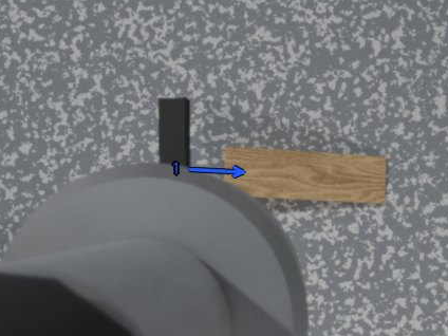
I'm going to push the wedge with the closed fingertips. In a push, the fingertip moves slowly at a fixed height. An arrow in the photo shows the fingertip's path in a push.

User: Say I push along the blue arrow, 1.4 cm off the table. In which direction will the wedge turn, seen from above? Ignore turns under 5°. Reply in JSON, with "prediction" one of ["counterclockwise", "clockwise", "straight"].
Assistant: {"prediction": "straight"}
